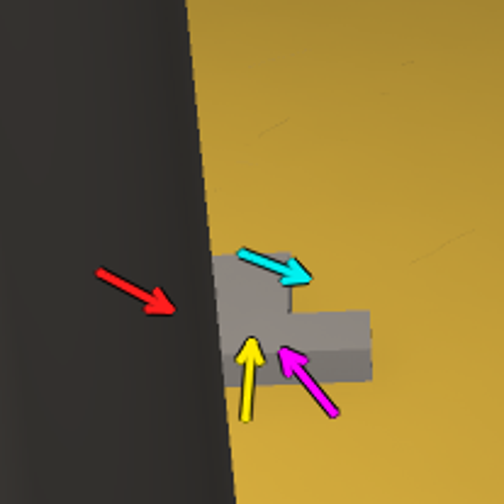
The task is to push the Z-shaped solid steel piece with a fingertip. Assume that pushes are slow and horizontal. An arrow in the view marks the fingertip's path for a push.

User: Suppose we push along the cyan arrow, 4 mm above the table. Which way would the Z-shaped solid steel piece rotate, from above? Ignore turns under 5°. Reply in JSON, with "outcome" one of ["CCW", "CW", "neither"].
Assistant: {"outcome": "CW"}
